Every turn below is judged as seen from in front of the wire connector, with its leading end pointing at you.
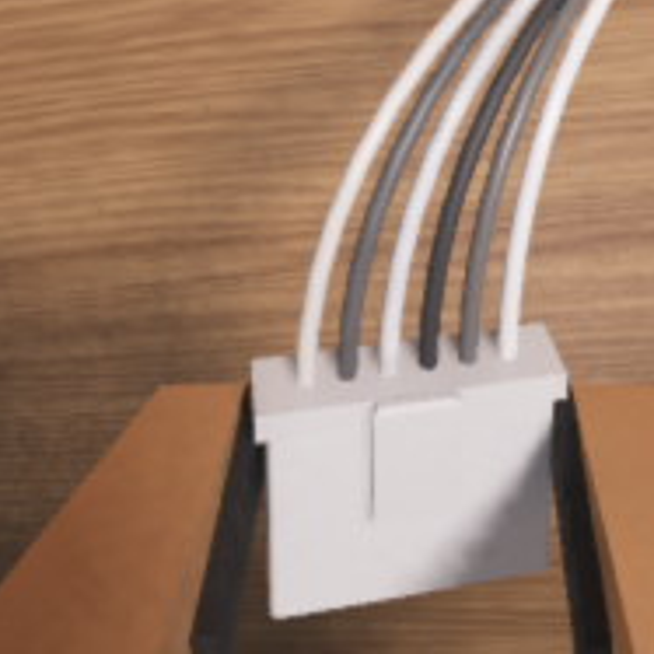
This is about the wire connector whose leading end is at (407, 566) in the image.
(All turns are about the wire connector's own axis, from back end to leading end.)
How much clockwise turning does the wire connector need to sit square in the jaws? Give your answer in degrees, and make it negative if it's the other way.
-12
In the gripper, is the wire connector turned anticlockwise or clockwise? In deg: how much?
clockwise, 12°
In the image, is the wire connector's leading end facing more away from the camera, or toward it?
away
